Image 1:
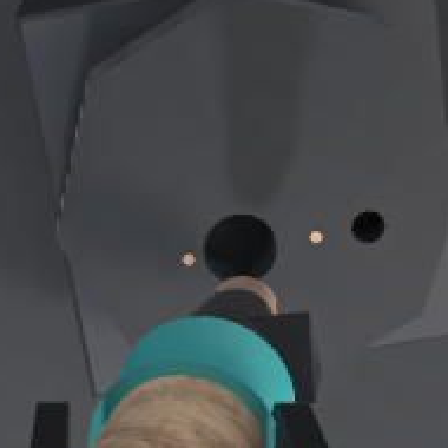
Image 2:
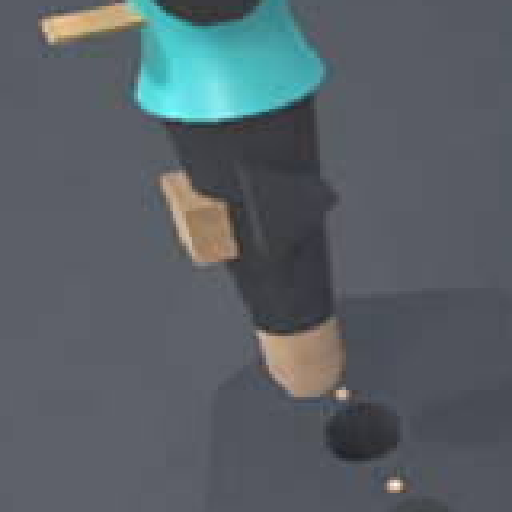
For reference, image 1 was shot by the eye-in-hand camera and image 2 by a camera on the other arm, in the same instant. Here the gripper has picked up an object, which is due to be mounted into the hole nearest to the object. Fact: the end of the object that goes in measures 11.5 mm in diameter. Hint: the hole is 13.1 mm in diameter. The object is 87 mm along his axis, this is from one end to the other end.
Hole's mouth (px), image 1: (240, 249)
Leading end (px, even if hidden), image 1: (246, 303)
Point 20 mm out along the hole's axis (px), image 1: (252, 285)
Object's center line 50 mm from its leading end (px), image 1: (200, 412)
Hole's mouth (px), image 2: (363, 431)
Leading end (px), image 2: (312, 382)
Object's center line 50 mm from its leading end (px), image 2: (223, 50)
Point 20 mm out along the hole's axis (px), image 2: (337, 339)
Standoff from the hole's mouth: 12.7 mm
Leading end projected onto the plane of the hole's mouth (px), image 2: (329, 439)
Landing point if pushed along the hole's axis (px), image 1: (238, 279)

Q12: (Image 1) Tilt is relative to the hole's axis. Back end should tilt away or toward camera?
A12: away

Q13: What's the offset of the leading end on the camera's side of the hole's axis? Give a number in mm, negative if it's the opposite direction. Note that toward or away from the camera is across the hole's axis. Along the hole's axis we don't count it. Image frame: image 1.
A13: -5.2

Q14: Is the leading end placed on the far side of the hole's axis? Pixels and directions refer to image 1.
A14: Yes

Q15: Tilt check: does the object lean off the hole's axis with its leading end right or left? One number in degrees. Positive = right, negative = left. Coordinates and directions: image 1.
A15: +11.7
